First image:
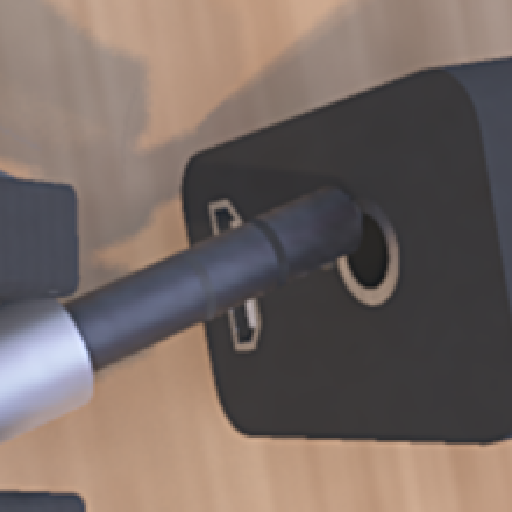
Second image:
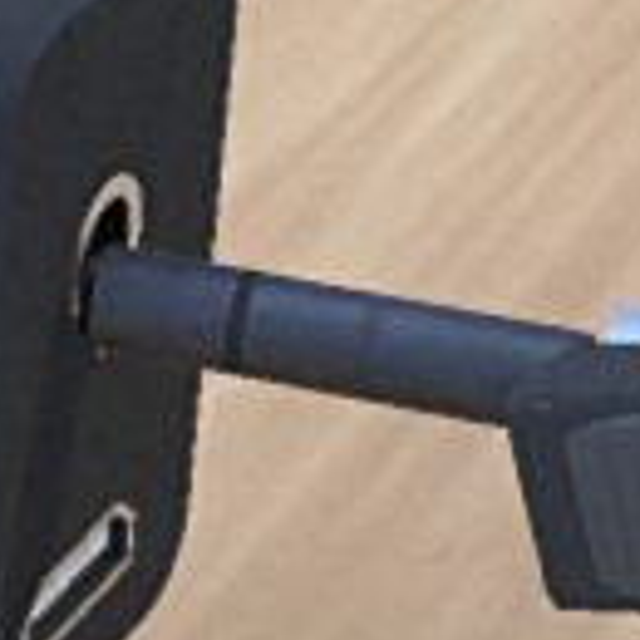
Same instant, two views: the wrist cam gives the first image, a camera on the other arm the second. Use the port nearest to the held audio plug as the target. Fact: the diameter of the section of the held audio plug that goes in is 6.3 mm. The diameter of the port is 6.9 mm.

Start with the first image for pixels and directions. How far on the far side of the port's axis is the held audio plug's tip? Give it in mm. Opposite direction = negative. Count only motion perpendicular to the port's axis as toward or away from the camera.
1.2

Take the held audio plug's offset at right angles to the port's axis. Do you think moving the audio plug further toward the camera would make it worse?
No

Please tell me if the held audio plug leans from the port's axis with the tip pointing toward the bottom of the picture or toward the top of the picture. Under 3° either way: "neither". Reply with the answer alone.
Up

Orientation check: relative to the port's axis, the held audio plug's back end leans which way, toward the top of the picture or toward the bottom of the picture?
Down

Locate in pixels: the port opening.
(366, 251)

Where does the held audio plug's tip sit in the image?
(346, 216)

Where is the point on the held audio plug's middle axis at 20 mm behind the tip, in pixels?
(160, 300)

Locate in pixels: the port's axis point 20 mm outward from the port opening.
(167, 291)

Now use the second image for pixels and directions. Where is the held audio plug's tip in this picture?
(87, 293)

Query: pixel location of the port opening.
(105, 250)

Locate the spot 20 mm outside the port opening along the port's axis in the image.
(418, 343)

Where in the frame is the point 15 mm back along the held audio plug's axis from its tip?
(337, 340)

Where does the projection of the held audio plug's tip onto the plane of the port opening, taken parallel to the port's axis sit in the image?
(78, 290)

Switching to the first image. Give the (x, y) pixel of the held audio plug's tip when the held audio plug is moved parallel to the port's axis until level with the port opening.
(352, 214)

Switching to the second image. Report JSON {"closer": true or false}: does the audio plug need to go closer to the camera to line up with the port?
{"closer": false}

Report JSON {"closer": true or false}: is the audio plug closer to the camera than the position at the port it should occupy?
{"closer": true}
